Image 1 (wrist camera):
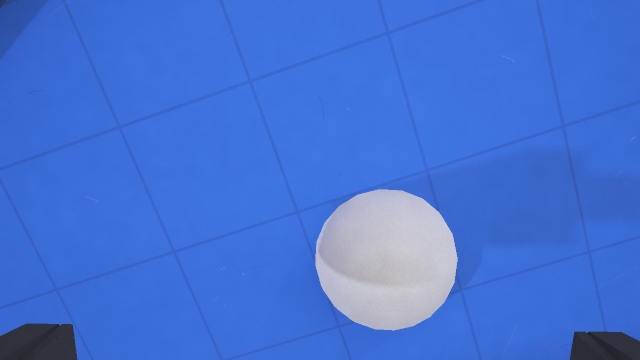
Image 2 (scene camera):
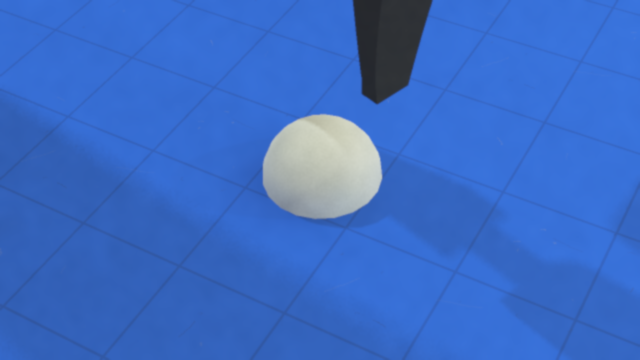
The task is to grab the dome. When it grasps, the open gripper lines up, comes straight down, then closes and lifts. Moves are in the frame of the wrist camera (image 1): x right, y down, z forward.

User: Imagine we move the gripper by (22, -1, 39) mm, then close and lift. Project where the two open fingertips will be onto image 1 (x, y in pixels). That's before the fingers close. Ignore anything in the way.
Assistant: (223, 296) and (559, 301)

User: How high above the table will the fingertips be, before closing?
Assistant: 29 mm

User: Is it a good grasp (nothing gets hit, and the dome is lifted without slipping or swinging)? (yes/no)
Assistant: no

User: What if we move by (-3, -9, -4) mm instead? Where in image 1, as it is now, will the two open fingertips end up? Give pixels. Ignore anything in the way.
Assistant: (53, 321) and (567, 328)
